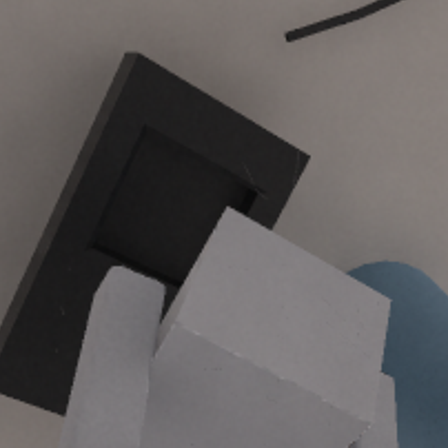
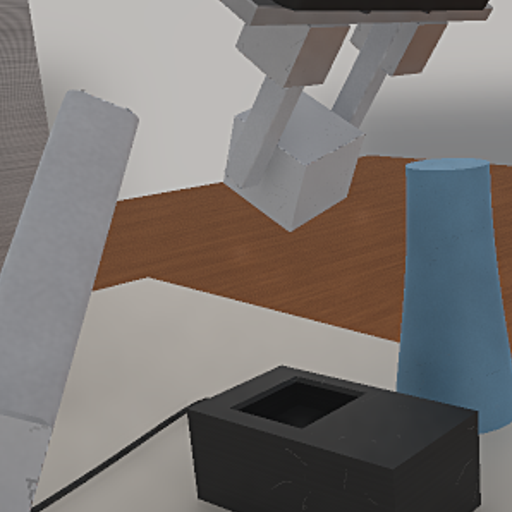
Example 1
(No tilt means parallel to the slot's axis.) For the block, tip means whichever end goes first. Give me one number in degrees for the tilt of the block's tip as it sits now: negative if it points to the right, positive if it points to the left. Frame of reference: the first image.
-26°
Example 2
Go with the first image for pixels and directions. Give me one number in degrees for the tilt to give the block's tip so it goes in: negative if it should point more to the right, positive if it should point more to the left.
+26°
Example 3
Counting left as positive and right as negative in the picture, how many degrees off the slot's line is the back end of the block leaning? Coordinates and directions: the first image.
26°
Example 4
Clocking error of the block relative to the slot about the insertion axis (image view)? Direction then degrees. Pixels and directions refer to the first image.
CCW 3 deg
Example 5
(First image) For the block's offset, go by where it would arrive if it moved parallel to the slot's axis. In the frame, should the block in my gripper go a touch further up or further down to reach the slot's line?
up
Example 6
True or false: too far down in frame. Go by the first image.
True
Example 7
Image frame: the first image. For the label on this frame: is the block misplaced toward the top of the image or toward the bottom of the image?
Bottom
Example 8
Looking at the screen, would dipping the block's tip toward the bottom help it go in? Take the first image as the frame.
Yes
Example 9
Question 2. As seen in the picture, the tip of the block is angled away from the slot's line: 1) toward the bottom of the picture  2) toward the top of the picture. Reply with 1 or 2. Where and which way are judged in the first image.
2
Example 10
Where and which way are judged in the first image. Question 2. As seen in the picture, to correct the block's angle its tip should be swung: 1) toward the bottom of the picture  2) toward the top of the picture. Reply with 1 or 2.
1
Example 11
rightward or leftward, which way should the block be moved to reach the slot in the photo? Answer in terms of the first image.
leftward
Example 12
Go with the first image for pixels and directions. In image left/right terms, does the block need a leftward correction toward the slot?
Yes
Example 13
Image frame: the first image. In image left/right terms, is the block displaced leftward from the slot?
No
